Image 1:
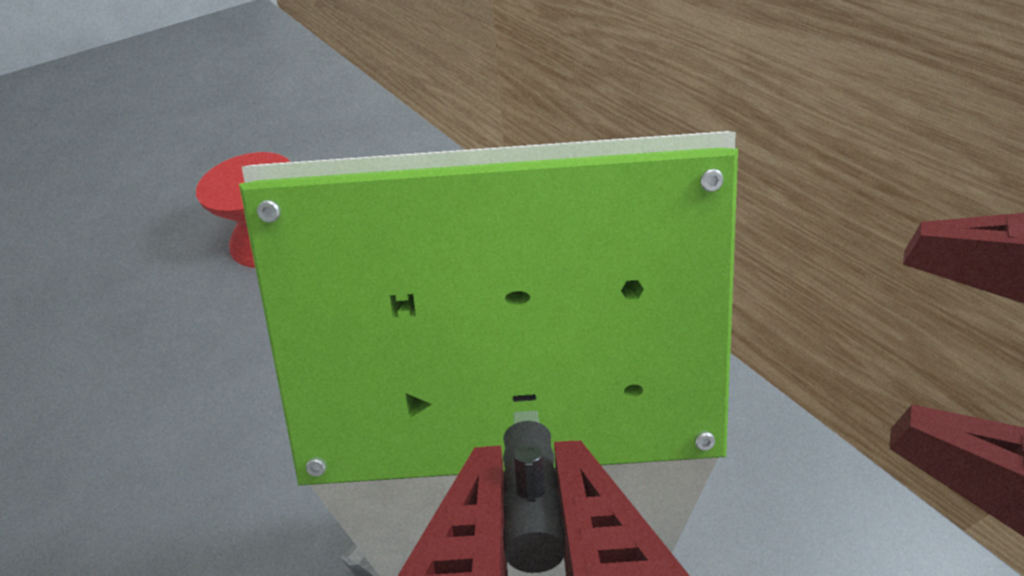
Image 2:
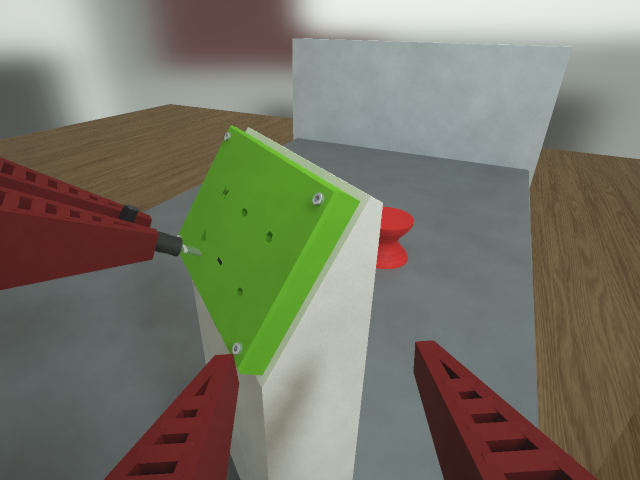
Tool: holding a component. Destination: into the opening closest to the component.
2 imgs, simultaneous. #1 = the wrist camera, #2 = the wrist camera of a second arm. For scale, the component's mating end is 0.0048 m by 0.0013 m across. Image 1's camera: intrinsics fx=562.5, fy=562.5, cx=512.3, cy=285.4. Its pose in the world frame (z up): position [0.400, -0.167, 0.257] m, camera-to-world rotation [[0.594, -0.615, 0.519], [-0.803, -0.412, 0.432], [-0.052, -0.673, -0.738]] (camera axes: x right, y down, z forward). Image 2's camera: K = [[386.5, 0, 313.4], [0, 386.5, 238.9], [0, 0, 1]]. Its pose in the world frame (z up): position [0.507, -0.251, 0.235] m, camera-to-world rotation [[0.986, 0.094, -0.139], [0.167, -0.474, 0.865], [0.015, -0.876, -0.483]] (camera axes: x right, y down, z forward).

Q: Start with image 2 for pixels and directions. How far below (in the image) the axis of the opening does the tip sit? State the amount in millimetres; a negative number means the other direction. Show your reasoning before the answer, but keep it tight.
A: Tip at (199, 252), opening at (219, 261)
Gap along the axis ≈ 9.3 mm
Pushed straight in, it lands at (220, 258)
Its miss has a component of 2.8 px toward the top of the picture
Scale that way ≈ 2.52 px/mm
Offset = 2.8 / 2.52 = 1.1 mm
Answer: -1.1

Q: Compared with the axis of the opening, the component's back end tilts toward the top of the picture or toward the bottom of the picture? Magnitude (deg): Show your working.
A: Tip at (199, 252)
10 mm back along its center line: (174, 246)
If it were straight, that would be at (174, 246)
The difference has a component of 0.0 px toward the bottom of the picture
At about 2.73 px/mm, that's 0.0 / 2.73 = 0.0 mm
Its back end leans asin(0.0 / 10) = 0° that way
Answer: 0°

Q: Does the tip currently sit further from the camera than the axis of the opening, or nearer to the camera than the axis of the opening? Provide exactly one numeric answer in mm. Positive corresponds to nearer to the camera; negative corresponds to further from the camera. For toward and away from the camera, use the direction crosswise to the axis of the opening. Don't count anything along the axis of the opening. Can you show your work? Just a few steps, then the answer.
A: Image 2: tip at (199, 252), opening at (219, 261)
Image 1: tip at (525, 414), opening at (524, 398)
Let g be the gap along the axis, d the offset away from image 2's camera, and s the offset downward in image 2
s ≈ -1.1 mm
In image 2 it looks 8.1 mm out along the axis: 0.89 g + 0.45 d = 8.1
In image 1 it looks 0.0 mm across the axis (right is positive): -0.93 d + 0.37 s = 0.0
Solving: g = 9.3 mm, d = -0.4 mm
Answer: 0.4
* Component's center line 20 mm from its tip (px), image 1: (529, 474)
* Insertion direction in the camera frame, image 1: [-0.01, -0.27, 0.96]
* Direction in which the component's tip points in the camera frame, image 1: [-0.01, -0.27, 0.96]
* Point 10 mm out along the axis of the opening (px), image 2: (196, 255)
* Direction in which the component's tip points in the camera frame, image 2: [0.73, 0.27, 0.63]
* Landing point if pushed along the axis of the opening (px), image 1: (524, 393)
